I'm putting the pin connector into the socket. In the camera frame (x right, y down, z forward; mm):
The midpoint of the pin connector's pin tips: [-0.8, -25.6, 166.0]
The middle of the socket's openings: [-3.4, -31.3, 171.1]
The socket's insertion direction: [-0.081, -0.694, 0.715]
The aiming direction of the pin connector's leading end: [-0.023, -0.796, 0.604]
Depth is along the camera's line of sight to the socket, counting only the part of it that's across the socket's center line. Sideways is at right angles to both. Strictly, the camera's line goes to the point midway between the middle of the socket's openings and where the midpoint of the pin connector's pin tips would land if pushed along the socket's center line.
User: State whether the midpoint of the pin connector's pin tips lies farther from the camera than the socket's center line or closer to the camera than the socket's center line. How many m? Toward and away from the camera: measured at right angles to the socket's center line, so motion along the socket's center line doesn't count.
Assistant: Farther, 0.0007 m
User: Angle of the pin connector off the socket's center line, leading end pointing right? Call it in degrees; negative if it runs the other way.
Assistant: 4
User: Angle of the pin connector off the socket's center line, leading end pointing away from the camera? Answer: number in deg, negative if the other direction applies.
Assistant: -8
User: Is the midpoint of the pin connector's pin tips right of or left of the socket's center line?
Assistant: Right
